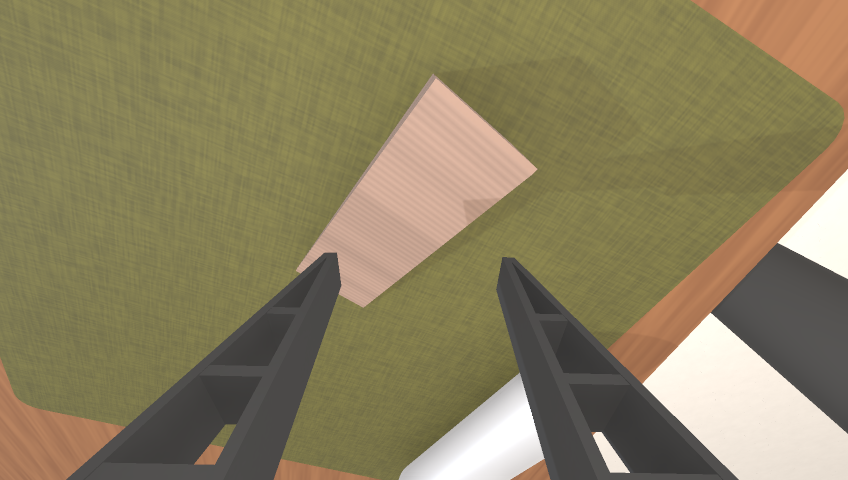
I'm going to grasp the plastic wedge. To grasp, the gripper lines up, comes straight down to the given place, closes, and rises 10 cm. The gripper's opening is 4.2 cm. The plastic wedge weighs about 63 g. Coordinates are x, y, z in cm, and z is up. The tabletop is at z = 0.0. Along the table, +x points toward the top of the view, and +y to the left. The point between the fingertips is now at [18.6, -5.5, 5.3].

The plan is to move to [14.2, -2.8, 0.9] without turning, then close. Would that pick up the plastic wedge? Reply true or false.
false

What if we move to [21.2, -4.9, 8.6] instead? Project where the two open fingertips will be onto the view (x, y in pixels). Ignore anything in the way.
[200, 247] and [529, 256]

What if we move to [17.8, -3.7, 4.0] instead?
[295, 263] and [429, 266]
